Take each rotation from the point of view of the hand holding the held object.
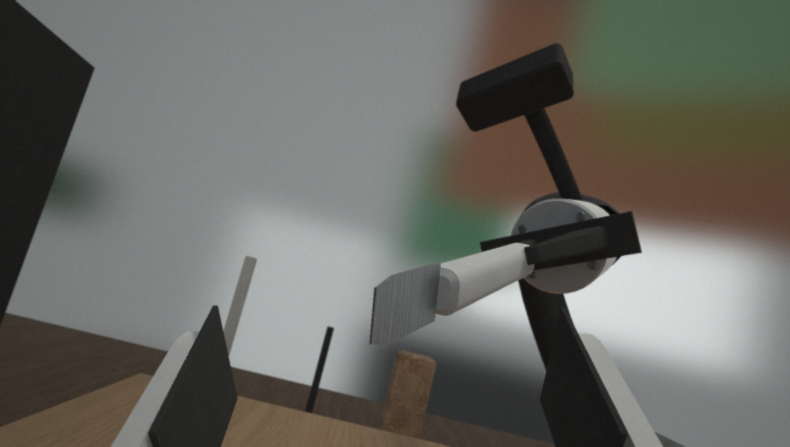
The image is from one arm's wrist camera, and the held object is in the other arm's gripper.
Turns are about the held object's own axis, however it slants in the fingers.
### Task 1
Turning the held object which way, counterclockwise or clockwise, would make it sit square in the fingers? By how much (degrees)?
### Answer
clockwise, 19.8°
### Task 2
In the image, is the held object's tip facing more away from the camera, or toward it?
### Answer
toward
